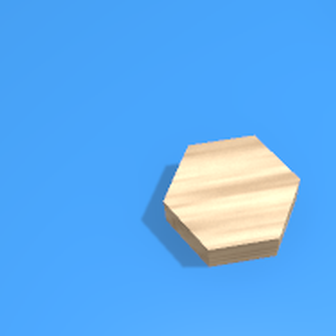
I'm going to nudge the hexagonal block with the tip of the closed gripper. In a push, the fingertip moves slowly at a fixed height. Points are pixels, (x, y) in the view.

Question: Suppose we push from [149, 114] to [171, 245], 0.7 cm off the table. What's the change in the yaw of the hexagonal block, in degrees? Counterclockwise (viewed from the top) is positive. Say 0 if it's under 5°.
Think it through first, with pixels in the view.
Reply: In the view, it goes mostly down.
The center of mass is at [231, 200].
The push's line passes left of the center of mass.
Pushing down, left of the center of mass, turns it counterclockwise.
Answer: 23
